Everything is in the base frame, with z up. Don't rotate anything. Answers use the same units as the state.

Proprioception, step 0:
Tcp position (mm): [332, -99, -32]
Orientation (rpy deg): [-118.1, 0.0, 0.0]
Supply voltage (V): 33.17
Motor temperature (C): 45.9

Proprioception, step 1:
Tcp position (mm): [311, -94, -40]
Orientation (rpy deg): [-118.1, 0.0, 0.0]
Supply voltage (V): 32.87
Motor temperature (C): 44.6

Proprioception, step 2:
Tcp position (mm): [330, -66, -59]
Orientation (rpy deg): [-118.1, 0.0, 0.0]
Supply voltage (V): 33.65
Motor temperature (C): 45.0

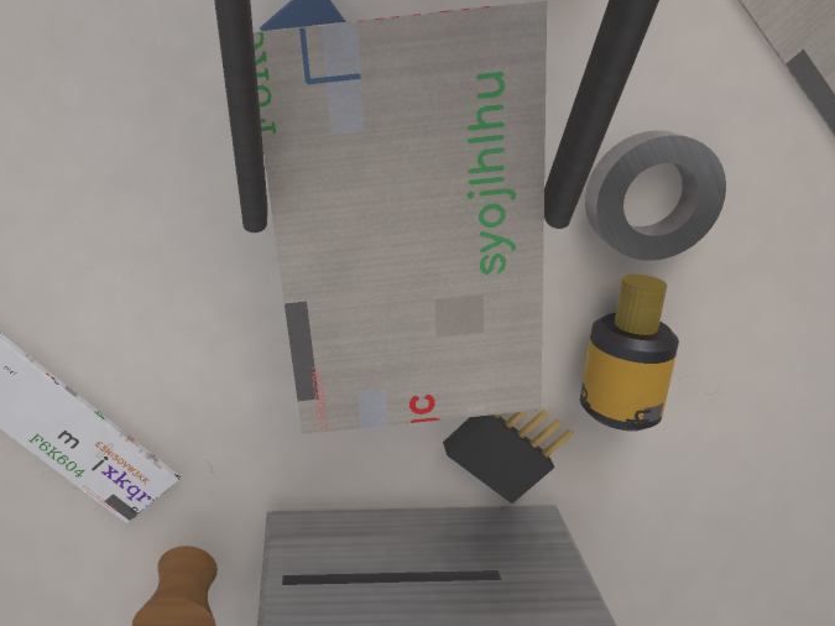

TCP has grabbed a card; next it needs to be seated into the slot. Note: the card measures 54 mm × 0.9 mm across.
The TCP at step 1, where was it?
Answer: [311, -94, -40]
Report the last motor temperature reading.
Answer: 45.0 C
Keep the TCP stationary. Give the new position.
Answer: [330, -66, -59]
